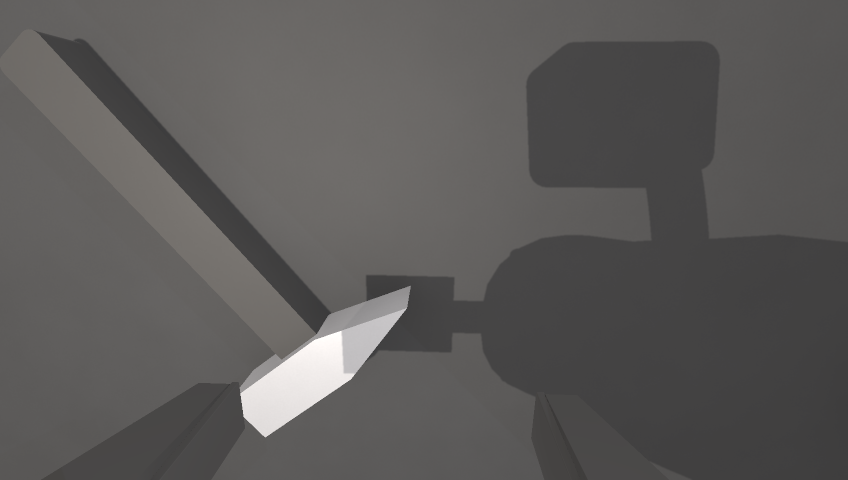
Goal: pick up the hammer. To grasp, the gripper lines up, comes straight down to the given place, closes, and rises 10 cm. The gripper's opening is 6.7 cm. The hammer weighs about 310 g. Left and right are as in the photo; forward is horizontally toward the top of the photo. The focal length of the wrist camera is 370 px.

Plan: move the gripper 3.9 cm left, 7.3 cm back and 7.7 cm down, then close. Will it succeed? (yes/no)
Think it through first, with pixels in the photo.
Open fingertips: (262, 418) and (399, 423)
Their height above the table: 0.6 cm
Way in: clear.
The fingers overlap it by 1.7 cm from their tips.
They only catch its edge, so the first finger pushes it aside.
Answer: no

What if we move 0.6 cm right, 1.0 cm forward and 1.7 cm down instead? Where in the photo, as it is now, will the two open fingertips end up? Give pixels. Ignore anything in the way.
(291, 330) and (543, 338)

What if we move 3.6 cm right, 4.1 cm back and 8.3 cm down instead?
(415, 358) and (558, 362)
